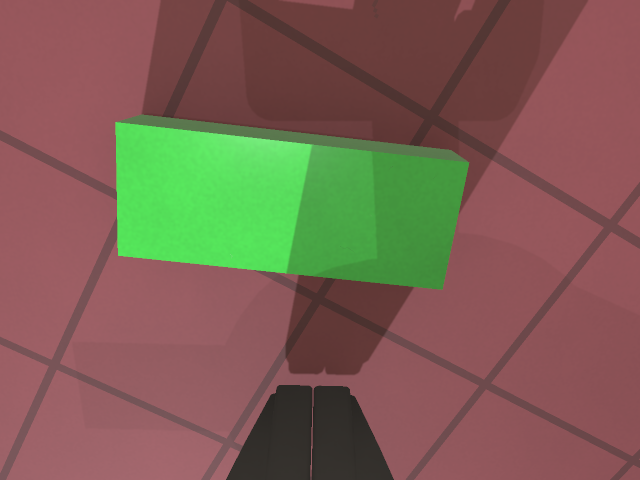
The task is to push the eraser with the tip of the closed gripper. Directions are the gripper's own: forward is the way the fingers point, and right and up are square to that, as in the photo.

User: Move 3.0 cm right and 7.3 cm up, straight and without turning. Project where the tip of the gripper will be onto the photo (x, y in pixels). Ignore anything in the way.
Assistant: [506, 20]

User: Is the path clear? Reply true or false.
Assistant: false

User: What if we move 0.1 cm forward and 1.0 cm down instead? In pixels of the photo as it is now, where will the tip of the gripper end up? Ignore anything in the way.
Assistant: [312, 436]

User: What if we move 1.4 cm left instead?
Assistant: [246, 399]
